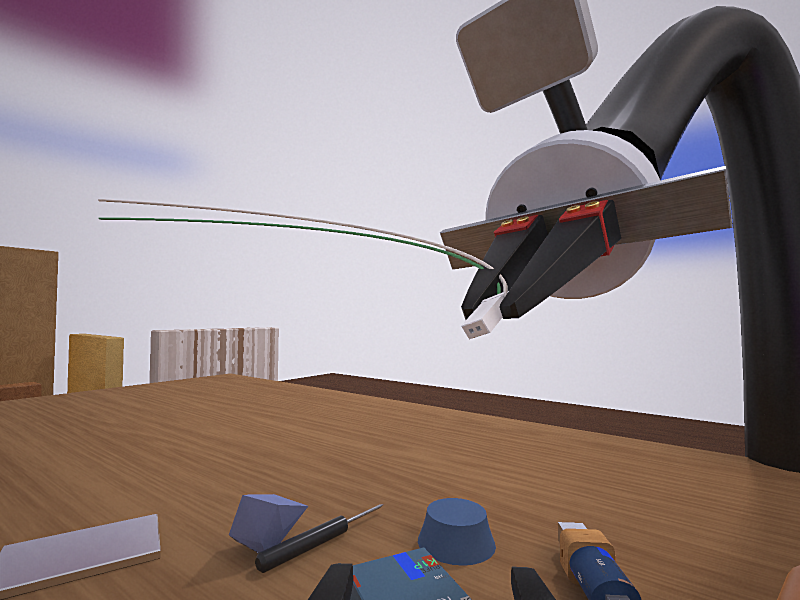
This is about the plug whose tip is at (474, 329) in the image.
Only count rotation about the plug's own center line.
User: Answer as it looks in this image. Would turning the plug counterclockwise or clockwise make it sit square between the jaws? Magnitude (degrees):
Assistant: Clockwise, 15°
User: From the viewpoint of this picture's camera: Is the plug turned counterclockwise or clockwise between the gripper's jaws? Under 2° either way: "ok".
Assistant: Counterclockwise
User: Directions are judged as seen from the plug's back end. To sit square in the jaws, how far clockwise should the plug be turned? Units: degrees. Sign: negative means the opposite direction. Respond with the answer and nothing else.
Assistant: -15
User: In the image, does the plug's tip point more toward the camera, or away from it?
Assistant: Toward
